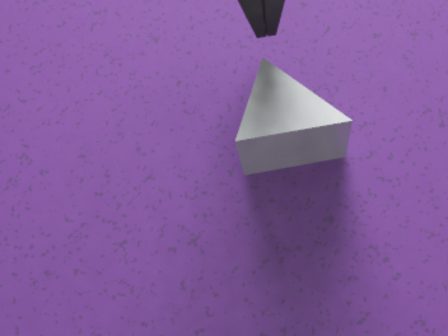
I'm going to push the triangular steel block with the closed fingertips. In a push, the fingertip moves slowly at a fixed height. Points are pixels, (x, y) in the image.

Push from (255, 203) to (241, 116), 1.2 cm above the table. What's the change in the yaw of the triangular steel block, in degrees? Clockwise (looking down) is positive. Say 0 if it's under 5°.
64
